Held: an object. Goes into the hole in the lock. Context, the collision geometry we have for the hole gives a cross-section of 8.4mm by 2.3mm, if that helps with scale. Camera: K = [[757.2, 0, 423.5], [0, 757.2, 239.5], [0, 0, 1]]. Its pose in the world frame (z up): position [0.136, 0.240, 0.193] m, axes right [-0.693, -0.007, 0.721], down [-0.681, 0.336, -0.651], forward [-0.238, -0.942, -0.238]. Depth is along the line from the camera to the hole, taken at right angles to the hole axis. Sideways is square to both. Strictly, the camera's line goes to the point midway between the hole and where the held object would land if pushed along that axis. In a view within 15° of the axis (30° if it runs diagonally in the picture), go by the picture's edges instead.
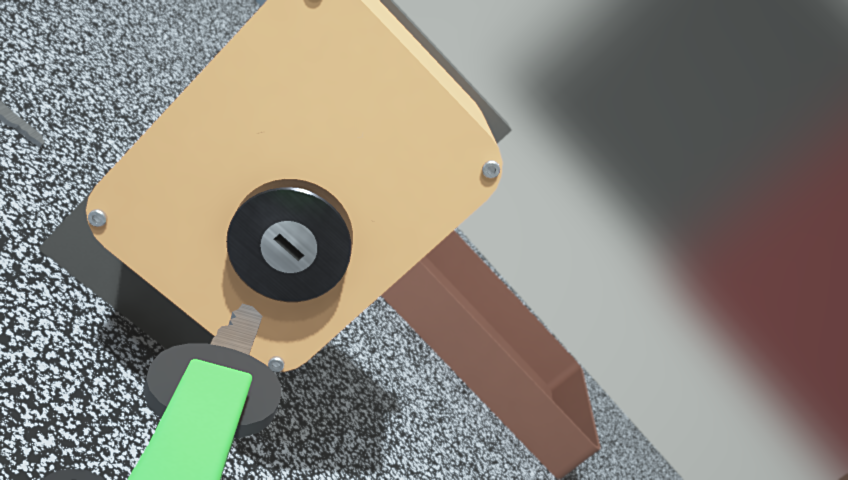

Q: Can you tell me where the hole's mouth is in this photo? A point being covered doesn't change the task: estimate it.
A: (289, 247)
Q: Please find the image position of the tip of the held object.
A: (246, 308)
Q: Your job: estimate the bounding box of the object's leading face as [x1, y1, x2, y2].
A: [240, 303, 252, 313]
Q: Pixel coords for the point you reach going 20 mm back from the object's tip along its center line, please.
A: (228, 354)
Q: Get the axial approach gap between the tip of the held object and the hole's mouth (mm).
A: 19.9 mm
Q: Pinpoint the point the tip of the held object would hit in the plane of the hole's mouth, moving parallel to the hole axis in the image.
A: (261, 272)
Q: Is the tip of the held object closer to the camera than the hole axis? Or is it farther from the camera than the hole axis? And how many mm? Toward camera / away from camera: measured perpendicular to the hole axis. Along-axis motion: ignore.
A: Farther, 9.0 mm
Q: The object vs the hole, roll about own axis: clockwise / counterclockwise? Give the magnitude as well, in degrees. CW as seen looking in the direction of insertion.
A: Counterclockwise, 27°
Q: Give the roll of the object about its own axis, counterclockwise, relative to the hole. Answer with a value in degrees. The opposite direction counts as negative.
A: +27
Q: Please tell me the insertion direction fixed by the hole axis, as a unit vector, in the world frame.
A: [0.06, -1.00, 0.00]
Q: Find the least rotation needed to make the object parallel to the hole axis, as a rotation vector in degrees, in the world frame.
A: [0, 0, 0]
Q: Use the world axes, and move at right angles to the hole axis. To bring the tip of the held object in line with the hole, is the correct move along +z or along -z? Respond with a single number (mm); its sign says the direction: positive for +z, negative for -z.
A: +9.9
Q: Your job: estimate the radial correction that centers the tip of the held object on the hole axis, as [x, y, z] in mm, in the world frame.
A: [-0.3, 0.0, 9.9]
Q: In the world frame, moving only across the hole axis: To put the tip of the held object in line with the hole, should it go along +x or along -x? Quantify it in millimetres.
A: -x, 0.3 mm
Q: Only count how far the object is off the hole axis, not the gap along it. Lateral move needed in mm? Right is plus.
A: 4.3 mm
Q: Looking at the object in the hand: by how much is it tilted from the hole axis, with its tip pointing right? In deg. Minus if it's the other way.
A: 0
